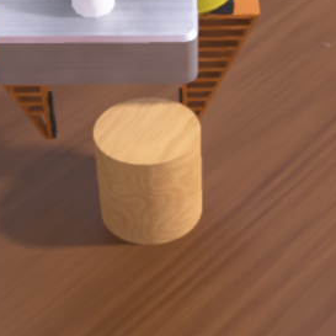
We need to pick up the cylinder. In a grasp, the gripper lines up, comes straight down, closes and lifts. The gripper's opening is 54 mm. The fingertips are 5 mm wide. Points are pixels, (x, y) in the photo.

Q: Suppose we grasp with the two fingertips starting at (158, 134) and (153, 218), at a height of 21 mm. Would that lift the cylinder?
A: Yes.
